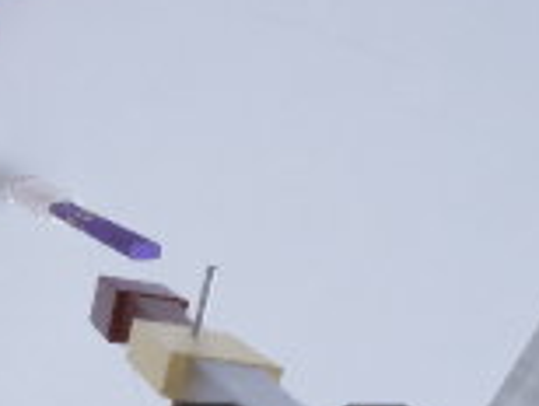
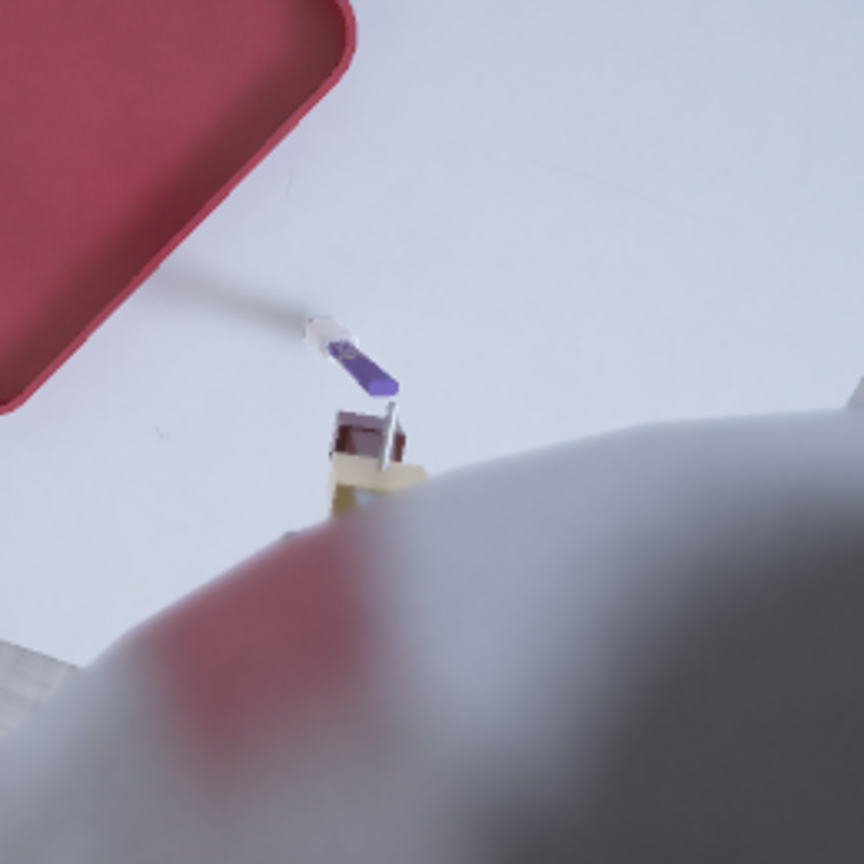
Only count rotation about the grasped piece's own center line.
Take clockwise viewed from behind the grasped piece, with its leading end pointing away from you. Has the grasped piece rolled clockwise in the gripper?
yes
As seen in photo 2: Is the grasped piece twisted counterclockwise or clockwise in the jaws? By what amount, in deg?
clockwise, 7°
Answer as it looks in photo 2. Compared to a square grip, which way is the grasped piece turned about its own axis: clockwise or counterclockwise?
clockwise
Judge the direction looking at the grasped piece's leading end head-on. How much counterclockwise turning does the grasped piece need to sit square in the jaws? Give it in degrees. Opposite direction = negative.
-7
